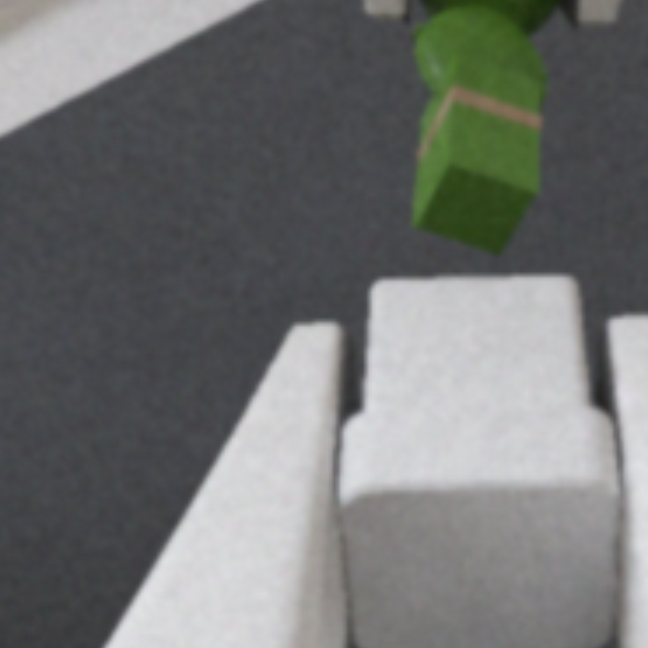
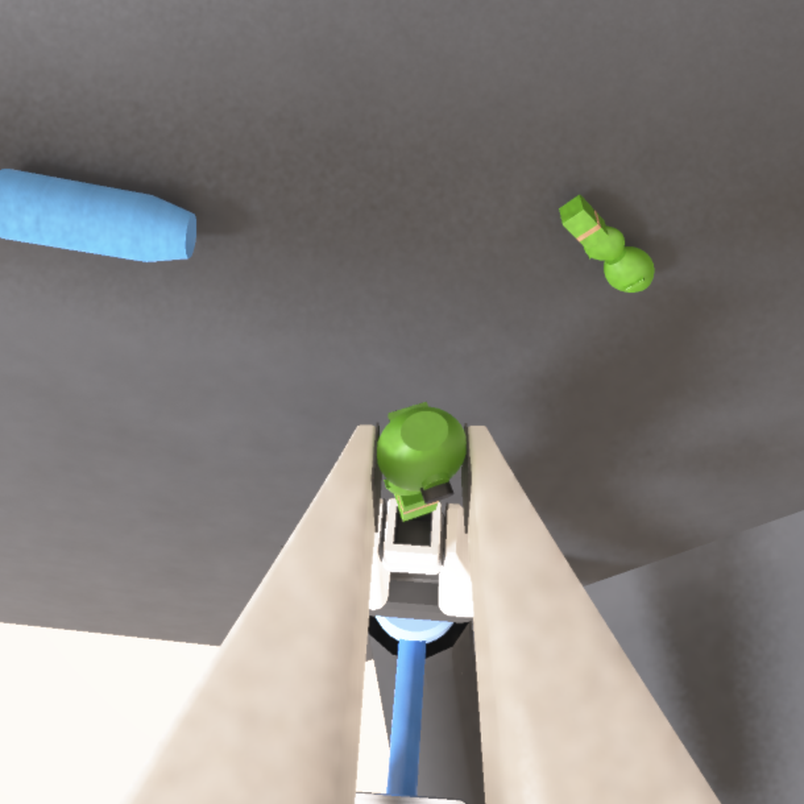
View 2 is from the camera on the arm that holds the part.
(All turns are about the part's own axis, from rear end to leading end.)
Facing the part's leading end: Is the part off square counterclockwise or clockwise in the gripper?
clockwise

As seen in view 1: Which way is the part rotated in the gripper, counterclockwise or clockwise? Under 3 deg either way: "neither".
clockwise
